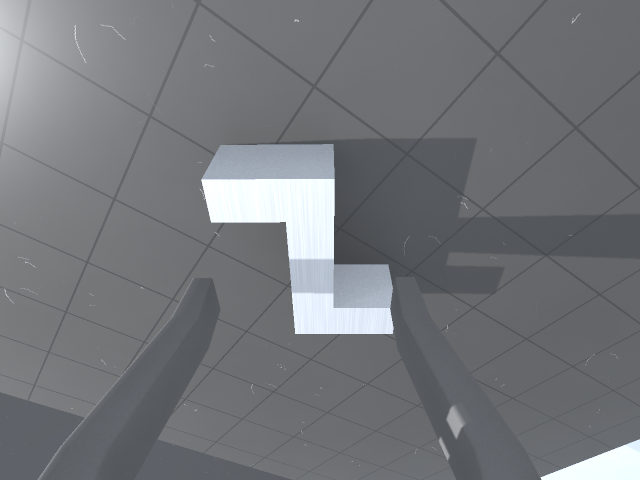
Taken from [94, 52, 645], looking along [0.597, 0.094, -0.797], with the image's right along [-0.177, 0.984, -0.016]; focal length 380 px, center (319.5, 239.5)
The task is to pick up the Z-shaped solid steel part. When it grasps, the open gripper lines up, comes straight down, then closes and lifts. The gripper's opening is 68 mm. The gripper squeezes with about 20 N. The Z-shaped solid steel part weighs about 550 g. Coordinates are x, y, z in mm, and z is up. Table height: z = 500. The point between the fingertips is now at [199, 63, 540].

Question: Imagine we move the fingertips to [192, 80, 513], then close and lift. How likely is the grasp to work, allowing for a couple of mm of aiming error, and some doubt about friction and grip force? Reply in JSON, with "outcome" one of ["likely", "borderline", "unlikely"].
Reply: {"outcome": "likely"}

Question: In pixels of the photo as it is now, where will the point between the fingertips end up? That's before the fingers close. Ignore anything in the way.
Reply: [349, 242]

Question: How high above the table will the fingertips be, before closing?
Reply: 13 mm
